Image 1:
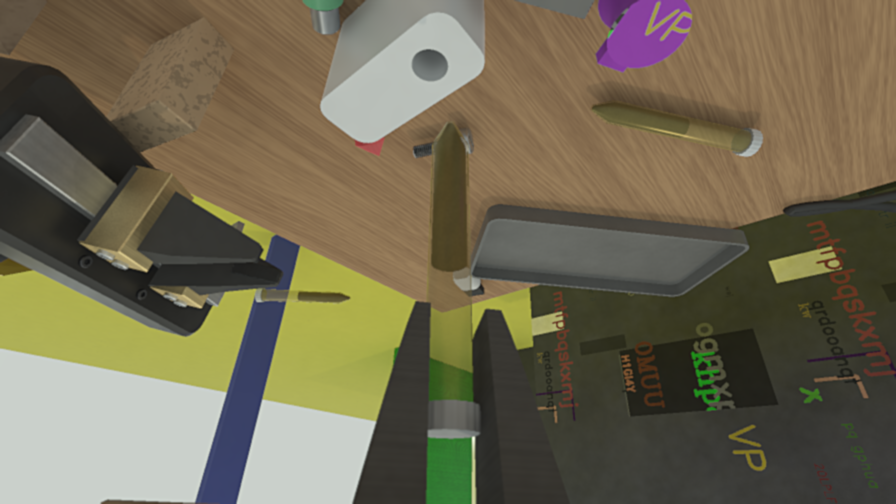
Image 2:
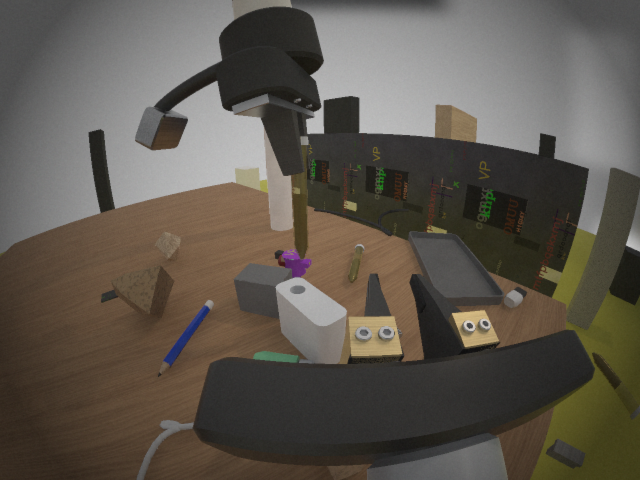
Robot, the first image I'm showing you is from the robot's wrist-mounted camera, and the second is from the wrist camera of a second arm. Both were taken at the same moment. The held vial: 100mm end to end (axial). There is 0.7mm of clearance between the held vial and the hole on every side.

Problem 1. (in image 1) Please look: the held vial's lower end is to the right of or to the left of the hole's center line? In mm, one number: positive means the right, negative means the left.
9
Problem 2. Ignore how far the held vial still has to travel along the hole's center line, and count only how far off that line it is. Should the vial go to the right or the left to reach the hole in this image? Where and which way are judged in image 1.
The left
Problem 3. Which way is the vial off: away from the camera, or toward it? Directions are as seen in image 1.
away
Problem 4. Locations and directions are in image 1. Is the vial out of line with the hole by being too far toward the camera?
No
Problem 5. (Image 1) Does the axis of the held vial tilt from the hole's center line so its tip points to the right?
no
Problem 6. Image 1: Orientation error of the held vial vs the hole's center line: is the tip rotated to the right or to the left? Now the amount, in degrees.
left, 2°
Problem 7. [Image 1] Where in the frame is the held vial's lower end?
[450, 124]
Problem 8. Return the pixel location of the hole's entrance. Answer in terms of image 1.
[429, 65]
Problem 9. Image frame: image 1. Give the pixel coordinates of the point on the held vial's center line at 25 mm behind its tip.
[450, 180]
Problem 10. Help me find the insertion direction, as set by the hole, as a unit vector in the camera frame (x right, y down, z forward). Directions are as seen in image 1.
[0.04, -0.86, 0.50]
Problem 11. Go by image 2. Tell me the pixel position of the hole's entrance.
[297, 289]
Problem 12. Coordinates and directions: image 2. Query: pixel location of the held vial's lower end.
[302, 259]
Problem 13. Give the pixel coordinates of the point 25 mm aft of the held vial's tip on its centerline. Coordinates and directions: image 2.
[300, 231]
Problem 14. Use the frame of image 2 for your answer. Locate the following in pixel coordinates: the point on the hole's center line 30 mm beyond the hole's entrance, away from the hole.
[295, 259]
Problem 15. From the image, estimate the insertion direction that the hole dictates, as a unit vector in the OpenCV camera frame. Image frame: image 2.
[0.01, 0.92, 0.40]
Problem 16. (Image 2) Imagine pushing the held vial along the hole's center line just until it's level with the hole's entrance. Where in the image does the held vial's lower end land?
[303, 284]
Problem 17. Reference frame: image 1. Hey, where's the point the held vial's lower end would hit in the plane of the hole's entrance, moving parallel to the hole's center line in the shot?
[452, 76]
